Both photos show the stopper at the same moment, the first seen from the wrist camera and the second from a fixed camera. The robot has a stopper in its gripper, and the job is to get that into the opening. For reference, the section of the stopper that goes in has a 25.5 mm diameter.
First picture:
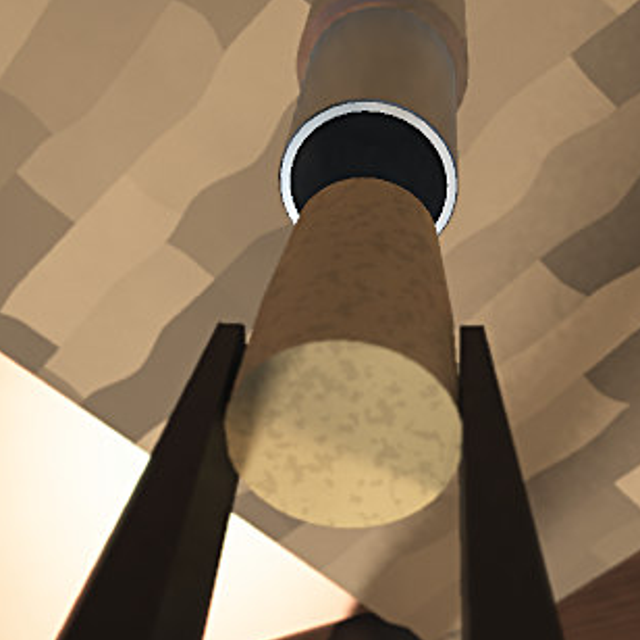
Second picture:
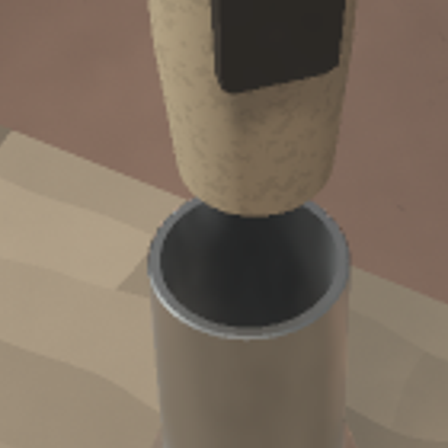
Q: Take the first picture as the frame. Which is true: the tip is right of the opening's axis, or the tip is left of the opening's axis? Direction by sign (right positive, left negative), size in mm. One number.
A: 0.7
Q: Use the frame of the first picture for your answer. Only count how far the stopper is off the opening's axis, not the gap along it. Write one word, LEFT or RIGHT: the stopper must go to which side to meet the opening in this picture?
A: LEFT
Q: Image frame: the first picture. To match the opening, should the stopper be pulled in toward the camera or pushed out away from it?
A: Pushed out
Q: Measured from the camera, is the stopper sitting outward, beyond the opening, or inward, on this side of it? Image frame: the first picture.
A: Inward
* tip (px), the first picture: (365, 245)
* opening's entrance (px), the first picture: (368, 186)
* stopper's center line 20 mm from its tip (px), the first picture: (357, 318)
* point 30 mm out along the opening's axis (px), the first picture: (357, 280)
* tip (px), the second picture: (255, 157)
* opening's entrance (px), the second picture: (249, 258)
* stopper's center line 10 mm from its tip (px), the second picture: (254, 105)
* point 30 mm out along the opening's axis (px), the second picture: (245, 111)
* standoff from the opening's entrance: 21.7 mm
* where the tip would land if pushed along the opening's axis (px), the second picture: (257, 260)
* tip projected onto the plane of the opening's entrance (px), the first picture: (373, 180)
